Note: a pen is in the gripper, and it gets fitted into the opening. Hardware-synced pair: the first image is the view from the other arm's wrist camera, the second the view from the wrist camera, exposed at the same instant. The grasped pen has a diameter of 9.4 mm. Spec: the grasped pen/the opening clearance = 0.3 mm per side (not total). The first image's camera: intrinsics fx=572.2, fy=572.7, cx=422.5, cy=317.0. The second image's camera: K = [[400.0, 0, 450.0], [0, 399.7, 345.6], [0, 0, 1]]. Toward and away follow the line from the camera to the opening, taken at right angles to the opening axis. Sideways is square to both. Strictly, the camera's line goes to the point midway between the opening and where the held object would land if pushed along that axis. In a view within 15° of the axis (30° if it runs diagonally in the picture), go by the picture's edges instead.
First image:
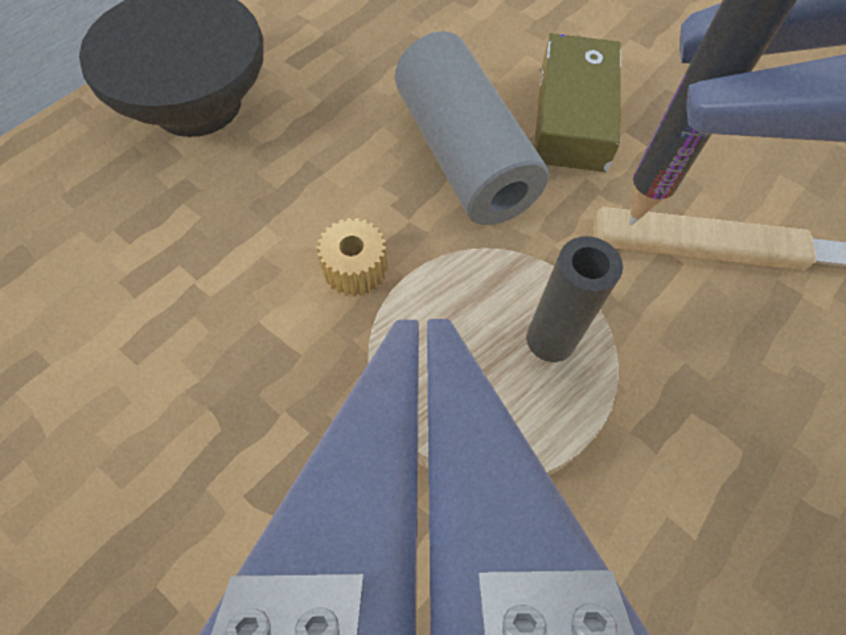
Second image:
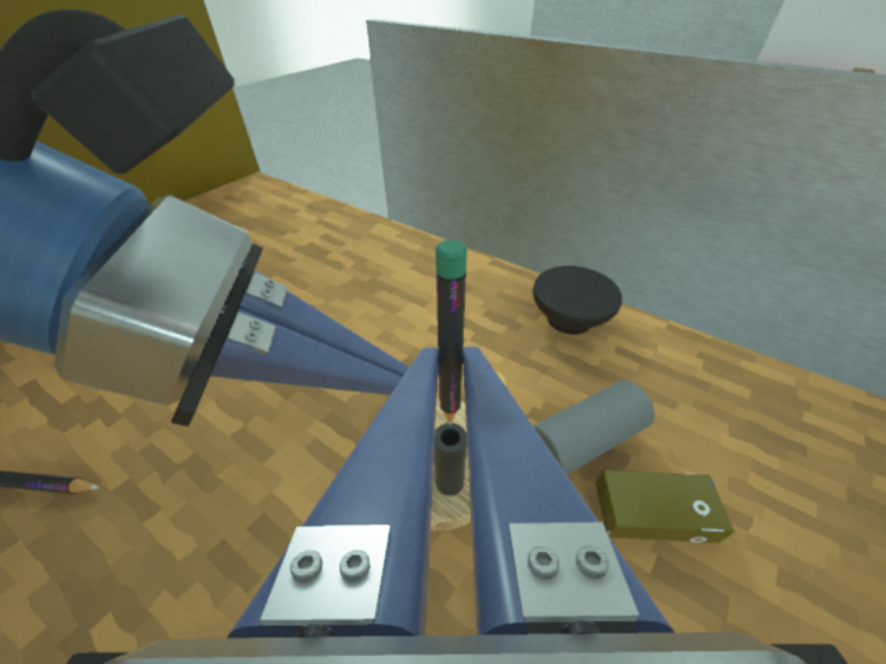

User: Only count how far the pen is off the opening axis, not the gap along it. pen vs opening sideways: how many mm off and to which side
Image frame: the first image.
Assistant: 4 mm, right
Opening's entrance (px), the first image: (590, 262)
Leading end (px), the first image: (631, 223)
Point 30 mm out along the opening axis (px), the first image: (629, 188)
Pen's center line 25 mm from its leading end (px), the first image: (674, 147)
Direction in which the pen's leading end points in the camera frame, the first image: [-0.02, 0.45, 0.89]
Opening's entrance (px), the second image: (450, 437)
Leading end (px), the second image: (450, 424)
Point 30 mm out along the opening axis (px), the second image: (450, 400)
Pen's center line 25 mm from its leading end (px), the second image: (450, 390)
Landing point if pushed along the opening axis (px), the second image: (449, 444)
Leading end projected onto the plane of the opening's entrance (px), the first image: (607, 265)
